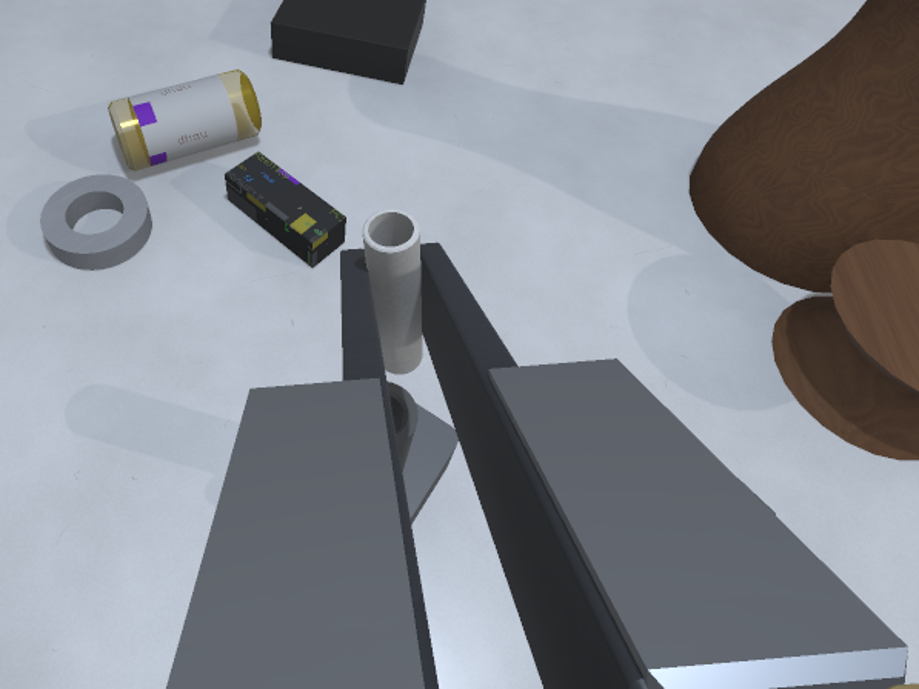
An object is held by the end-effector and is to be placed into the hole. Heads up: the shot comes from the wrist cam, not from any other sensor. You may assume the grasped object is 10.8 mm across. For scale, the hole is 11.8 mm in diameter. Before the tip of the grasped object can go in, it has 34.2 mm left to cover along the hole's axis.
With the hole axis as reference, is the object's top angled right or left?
Left
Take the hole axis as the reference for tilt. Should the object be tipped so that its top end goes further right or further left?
right
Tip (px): (399, 354)
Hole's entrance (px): (383, 412)
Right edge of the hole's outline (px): (404, 417)
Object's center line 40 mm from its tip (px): (392, 247)
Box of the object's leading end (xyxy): [376, 334, 422, 374]
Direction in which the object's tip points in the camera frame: [0.08, 0.65, 0.76]
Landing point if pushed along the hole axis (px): (387, 414)
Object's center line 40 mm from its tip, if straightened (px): (420, 252)
